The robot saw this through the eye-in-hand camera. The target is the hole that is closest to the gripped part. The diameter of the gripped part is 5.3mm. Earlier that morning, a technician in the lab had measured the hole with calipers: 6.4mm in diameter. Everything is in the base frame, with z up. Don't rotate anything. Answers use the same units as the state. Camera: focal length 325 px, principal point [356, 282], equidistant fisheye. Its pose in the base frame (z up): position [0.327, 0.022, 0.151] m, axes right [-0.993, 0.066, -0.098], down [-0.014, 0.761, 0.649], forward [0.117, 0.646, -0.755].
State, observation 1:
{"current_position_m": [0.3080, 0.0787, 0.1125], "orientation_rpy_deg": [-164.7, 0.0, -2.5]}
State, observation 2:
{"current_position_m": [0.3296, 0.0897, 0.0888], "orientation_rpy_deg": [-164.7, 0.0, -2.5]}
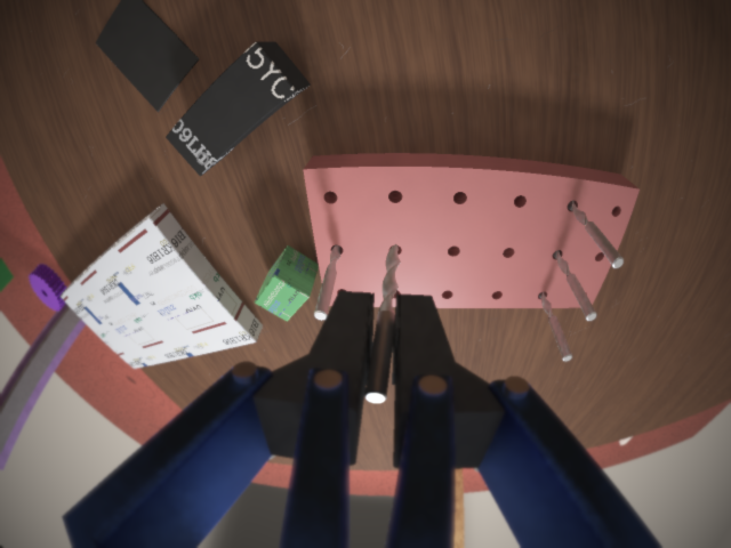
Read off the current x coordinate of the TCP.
0.3296

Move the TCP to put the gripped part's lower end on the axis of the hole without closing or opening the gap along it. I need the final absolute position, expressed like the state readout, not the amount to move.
[0.3293, 0.0840, 0.0888]

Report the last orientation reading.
[-164.7, 0.0, -2.5]
